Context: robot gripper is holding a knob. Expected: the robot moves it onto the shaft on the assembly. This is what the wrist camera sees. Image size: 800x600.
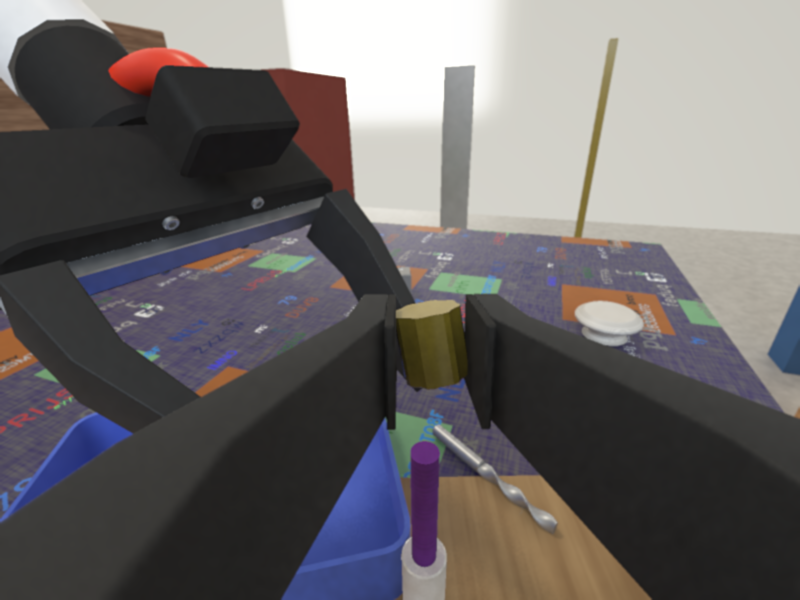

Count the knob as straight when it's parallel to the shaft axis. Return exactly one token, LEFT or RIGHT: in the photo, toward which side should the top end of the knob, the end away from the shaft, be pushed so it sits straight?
RIGHT
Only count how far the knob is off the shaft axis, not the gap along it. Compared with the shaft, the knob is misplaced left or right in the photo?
Right
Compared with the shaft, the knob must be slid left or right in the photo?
Left
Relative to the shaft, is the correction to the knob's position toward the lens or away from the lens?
Away from the lens
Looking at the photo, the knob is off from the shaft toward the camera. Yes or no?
Yes
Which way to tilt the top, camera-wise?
Toward the camera.
